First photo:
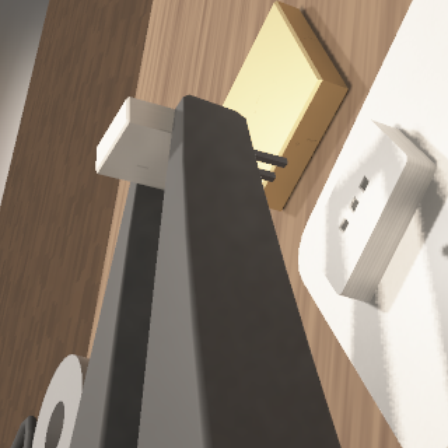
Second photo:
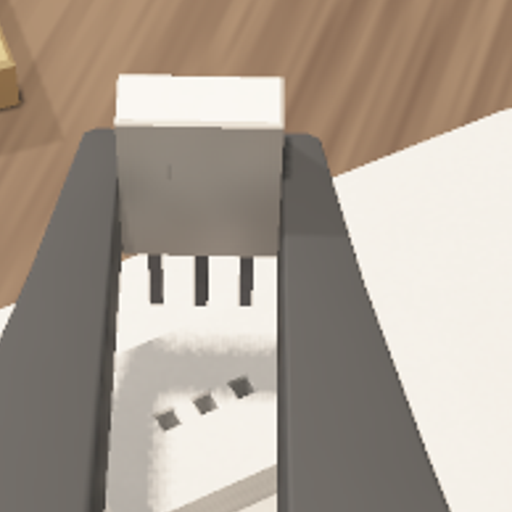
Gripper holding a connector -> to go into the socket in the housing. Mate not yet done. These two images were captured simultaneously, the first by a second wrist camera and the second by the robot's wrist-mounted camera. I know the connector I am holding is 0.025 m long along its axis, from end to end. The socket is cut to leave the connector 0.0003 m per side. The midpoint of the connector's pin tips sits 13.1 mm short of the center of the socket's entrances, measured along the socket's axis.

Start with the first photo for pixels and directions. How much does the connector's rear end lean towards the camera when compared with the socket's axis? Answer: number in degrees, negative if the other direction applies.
2.0
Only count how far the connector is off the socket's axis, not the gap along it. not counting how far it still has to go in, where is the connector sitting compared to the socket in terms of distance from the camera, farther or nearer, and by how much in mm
farther, 1.0 mm
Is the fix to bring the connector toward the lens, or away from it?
Toward the lens, 1.0 mm.
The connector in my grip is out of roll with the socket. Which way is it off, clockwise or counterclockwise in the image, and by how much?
Clockwise, by 28.6°.
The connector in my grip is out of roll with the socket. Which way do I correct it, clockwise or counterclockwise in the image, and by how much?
Counterclockwise, by 28.6°.
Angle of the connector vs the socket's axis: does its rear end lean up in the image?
no
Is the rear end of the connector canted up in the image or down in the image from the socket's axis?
down
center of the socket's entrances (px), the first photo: (354, 204)
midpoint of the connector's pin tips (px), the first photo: (273, 177)
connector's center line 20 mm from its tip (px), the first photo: (144, 144)
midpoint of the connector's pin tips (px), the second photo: (201, 300)
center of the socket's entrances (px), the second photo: (205, 403)
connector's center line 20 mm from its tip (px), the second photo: (200, 143)
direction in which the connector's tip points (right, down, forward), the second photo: [-0.01, 0.62, 0.78]
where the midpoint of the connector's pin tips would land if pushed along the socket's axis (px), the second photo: (200, 393)
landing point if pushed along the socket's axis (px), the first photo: (351, 201)
